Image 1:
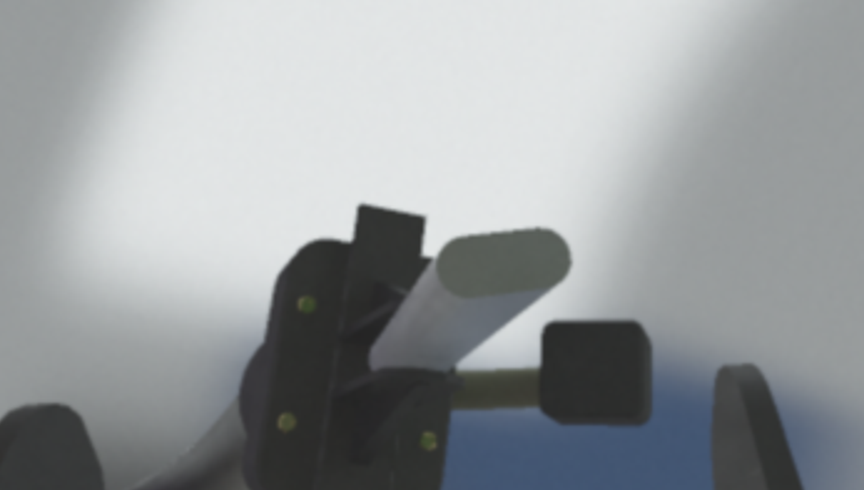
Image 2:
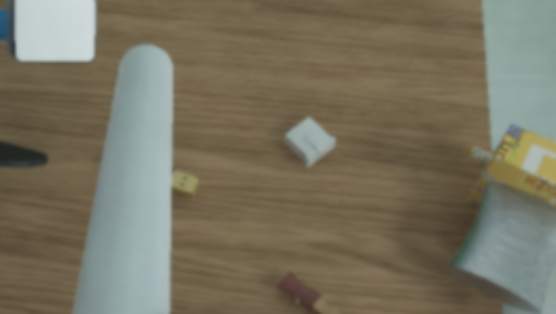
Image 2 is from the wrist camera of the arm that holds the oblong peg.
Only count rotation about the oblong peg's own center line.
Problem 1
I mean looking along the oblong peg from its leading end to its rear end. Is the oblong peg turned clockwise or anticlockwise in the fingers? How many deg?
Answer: anticlockwise, 15.5°

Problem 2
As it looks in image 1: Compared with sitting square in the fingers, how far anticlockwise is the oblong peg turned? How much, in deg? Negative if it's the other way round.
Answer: 15.5
